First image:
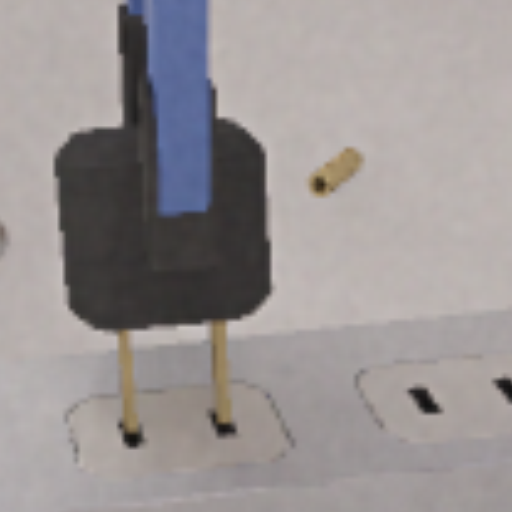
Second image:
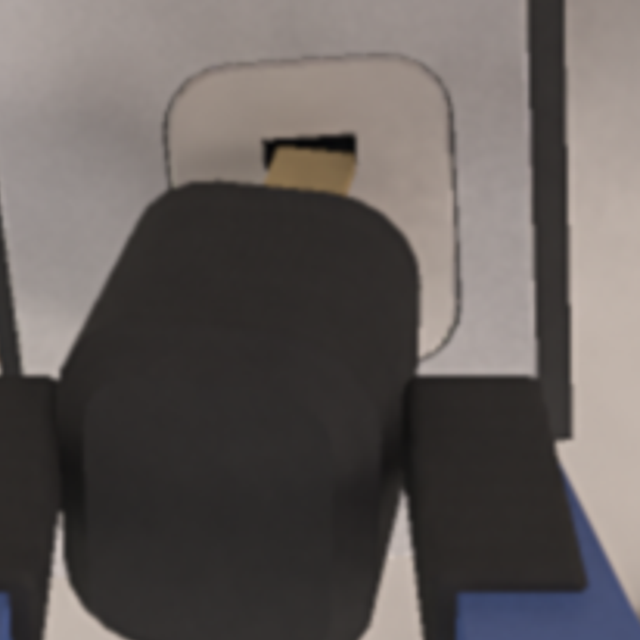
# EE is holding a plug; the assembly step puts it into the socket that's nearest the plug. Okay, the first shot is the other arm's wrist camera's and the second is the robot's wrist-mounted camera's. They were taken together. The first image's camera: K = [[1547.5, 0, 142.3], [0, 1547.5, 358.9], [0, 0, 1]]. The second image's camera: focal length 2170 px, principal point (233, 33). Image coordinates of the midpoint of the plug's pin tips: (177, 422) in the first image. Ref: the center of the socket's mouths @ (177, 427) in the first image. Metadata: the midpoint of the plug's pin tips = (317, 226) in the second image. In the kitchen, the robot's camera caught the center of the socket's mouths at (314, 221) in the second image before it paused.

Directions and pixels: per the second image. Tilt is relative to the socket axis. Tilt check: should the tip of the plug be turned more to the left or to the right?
left
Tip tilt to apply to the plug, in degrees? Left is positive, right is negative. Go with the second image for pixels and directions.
+12°
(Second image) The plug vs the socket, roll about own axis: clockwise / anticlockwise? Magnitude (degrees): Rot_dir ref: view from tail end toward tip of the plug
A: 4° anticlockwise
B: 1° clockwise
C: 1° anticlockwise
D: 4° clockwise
D
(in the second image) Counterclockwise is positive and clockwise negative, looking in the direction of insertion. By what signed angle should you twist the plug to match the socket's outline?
+4°
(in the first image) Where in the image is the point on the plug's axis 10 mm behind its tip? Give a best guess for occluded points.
(172, 352)
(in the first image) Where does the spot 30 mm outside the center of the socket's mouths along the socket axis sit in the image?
(172, 224)
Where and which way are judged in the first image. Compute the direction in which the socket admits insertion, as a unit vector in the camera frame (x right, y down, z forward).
[0.03, 0.89, 0.46]
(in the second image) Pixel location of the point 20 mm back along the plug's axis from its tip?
(268, 359)
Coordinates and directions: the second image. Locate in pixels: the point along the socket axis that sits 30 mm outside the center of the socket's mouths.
(329, 426)
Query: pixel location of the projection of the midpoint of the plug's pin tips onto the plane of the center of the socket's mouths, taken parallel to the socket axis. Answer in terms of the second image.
(316, 221)
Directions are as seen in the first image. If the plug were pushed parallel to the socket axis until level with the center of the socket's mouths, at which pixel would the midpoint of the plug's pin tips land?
(177, 428)
